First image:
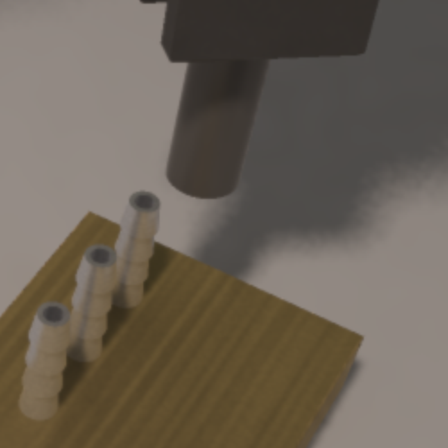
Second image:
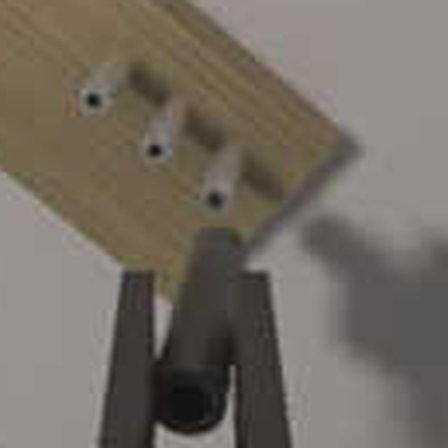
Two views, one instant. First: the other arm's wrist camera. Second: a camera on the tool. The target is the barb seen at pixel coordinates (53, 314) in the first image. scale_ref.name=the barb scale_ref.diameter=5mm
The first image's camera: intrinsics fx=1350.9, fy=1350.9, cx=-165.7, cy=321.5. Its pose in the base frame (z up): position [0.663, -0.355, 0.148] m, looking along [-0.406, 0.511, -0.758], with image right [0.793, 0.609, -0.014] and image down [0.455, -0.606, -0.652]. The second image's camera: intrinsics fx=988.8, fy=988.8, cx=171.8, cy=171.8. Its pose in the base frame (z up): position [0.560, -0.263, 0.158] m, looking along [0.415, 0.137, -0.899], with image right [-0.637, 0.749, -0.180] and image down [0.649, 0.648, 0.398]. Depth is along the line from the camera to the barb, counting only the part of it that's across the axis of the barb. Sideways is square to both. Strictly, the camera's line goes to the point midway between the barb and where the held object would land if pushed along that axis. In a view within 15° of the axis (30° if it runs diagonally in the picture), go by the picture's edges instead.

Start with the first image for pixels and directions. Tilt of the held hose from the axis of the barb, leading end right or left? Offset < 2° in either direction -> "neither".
neither
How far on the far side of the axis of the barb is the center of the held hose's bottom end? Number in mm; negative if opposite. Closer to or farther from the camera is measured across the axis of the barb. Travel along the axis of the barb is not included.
24.8
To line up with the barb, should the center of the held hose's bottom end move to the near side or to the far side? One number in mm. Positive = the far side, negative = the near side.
-24.8
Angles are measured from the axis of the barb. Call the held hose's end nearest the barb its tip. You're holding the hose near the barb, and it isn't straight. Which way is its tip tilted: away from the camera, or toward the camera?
toward
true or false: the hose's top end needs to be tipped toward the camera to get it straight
true
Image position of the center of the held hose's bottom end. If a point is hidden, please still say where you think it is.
(202, 176)
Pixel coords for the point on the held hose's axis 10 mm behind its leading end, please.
(216, 112)
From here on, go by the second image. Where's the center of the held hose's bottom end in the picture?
(218, 252)
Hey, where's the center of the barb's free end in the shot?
(93, 101)
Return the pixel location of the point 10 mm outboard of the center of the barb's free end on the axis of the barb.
(74, 126)
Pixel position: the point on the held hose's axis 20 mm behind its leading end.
(203, 326)
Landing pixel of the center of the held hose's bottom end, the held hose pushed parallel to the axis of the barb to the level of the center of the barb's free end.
(221, 243)
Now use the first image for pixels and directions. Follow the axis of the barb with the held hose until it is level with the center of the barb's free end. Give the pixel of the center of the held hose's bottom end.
(197, 193)
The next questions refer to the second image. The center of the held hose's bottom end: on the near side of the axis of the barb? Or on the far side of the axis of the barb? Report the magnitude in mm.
11.8 mm to the far side
